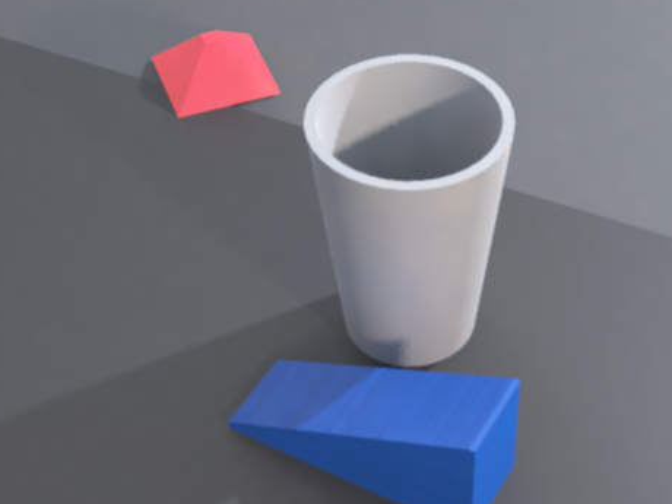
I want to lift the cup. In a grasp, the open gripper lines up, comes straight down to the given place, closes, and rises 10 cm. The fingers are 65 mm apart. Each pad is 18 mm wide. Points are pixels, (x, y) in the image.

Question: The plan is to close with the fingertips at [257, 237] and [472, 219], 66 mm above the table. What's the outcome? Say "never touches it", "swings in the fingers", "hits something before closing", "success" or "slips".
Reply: hits something before closing
